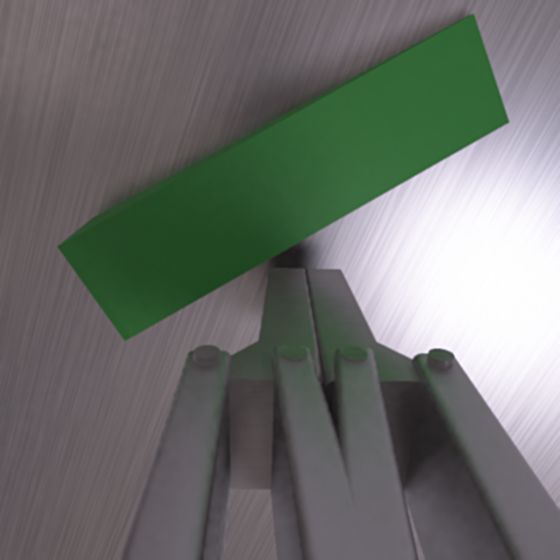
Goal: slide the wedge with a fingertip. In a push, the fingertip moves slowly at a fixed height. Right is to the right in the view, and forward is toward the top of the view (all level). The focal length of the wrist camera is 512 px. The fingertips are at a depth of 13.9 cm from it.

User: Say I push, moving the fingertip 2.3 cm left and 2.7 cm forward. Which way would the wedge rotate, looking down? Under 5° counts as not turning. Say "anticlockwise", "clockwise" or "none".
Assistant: clockwise
